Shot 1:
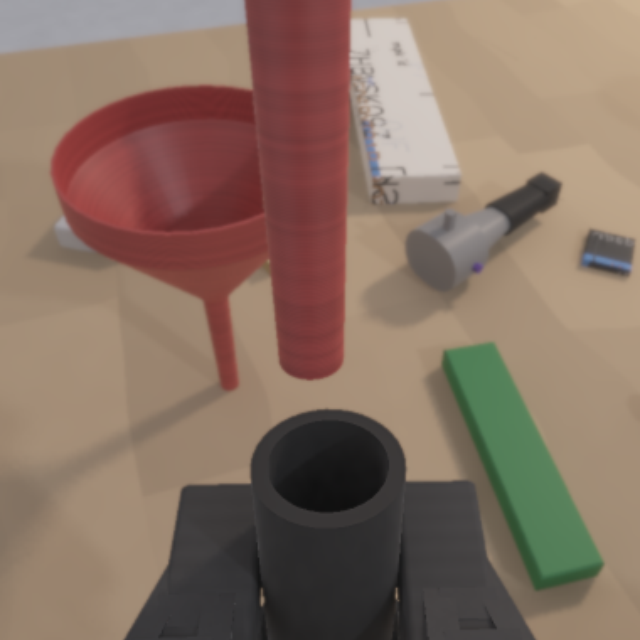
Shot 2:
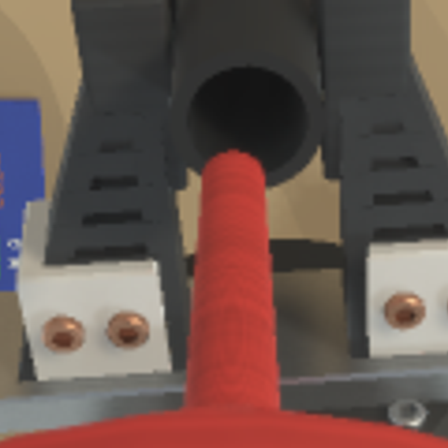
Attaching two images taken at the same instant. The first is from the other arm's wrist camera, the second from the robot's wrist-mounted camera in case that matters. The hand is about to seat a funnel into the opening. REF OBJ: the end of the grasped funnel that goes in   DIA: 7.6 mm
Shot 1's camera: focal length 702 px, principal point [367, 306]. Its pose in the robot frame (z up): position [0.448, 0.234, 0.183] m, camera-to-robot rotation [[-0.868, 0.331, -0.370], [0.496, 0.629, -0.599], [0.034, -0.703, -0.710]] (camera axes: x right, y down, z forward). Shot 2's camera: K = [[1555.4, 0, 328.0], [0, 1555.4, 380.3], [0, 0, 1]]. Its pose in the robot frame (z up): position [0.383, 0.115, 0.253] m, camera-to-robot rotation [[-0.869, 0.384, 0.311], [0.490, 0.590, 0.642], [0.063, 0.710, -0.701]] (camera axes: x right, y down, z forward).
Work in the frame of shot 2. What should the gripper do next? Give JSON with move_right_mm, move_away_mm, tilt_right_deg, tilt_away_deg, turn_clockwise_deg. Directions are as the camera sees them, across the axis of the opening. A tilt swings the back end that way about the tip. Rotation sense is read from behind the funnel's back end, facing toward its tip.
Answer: {"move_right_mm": 1.5, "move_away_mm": 0.5, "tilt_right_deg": 0, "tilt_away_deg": 0, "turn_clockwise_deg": 0}
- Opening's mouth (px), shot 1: [328, 463]
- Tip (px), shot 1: [311, 358]
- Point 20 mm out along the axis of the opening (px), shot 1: [326, 305]
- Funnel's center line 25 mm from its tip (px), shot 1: [301, 92]
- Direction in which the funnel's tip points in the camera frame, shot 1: [-0.02, 0.81, 0.58]
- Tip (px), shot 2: [233, 179]
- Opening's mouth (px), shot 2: [247, 122]
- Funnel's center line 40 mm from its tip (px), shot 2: [231, 433]
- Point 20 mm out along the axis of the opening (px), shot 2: [249, 217]
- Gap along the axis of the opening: 14 mm
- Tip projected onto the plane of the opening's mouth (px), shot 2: [232, 117]
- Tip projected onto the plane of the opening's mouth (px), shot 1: [314, 458]
